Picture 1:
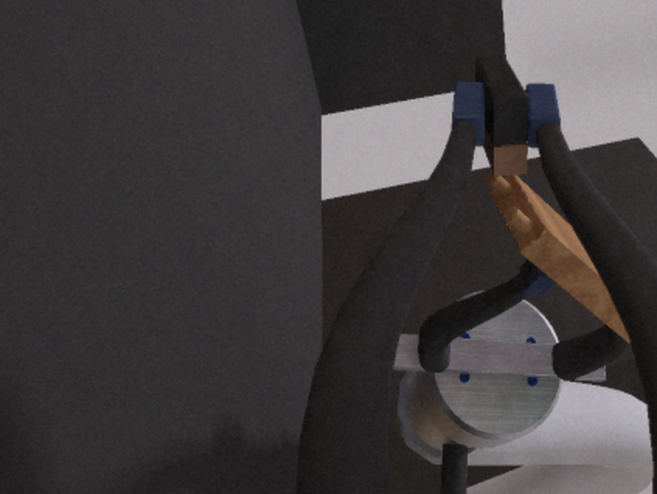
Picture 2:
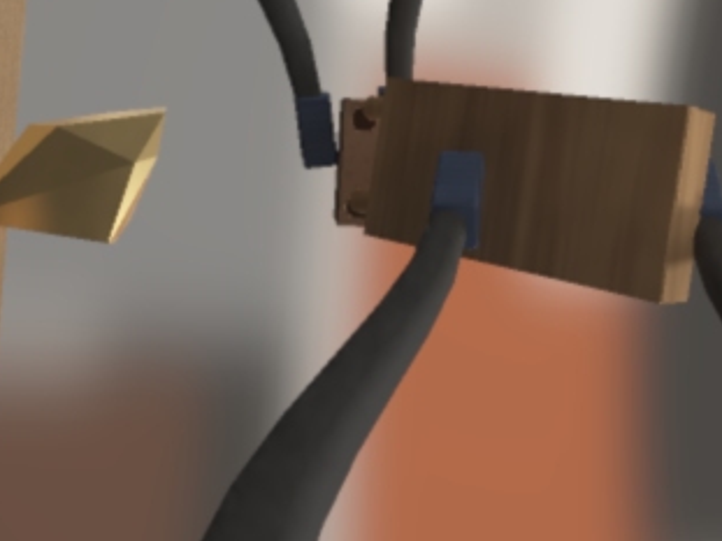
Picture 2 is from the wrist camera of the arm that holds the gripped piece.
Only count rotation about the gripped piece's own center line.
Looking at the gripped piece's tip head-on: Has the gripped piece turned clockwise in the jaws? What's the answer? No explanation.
no

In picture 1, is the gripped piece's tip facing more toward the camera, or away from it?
toward

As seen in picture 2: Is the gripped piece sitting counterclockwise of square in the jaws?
no
